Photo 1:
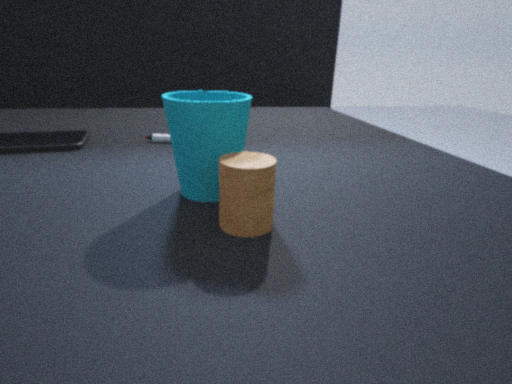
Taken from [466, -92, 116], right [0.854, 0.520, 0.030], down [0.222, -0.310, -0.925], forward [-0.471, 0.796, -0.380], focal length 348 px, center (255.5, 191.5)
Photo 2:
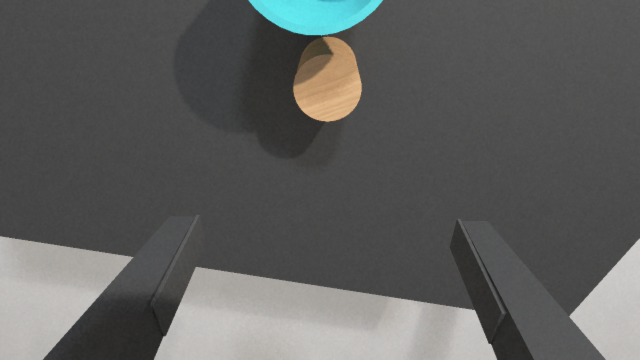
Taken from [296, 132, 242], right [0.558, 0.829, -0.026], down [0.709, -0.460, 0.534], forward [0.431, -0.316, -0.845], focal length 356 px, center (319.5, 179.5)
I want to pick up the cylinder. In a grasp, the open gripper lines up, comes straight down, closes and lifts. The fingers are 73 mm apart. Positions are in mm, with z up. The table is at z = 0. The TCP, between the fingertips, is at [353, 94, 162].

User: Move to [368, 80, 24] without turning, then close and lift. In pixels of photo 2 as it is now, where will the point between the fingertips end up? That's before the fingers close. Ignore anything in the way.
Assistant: [324, 115]

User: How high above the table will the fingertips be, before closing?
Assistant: 24 mm

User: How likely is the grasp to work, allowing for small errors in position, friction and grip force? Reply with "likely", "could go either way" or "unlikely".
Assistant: unlikely
